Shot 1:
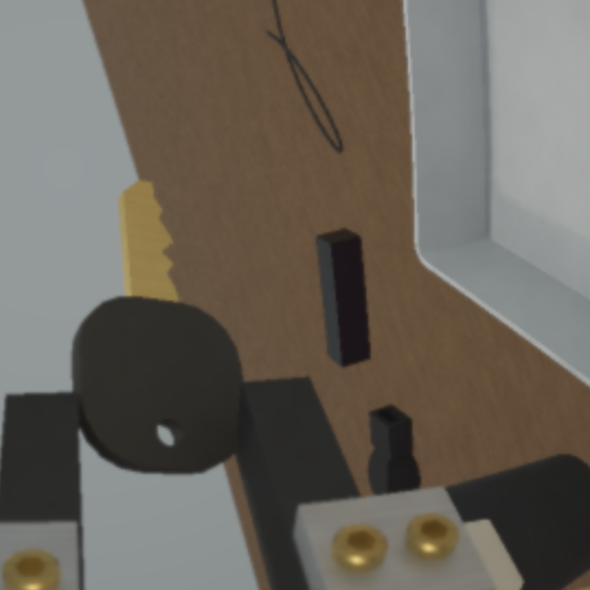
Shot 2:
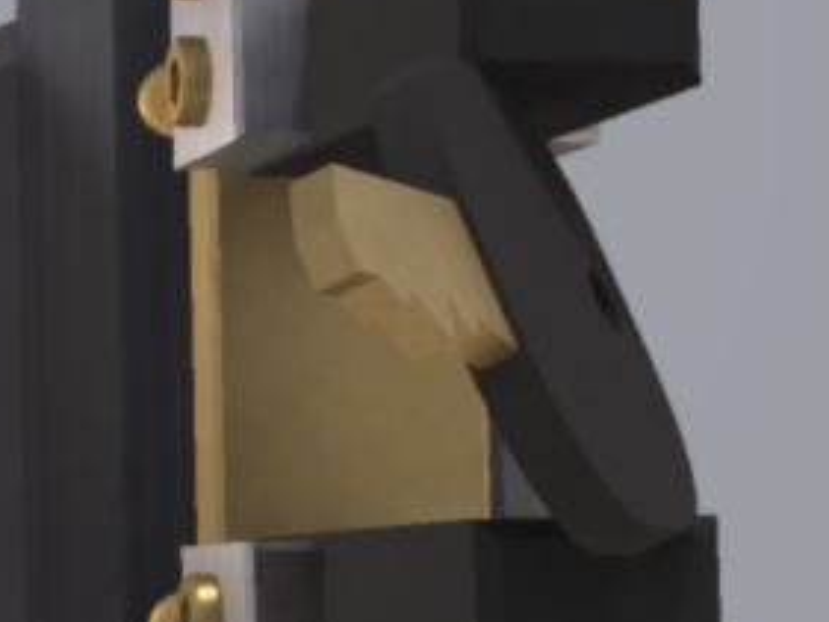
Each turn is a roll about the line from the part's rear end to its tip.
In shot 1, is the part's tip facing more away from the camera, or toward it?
Away
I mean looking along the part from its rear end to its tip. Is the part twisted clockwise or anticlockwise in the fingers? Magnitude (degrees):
Clockwise, 22°
